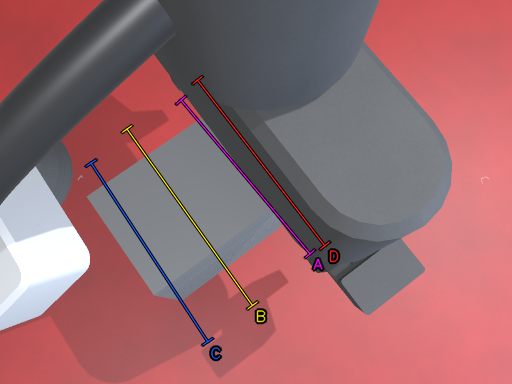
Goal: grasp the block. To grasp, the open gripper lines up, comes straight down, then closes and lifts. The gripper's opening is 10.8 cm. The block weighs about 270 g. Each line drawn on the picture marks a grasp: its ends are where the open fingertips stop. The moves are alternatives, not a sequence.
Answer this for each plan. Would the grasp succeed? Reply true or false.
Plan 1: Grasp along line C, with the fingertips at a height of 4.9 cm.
true
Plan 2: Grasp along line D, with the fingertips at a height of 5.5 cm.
true
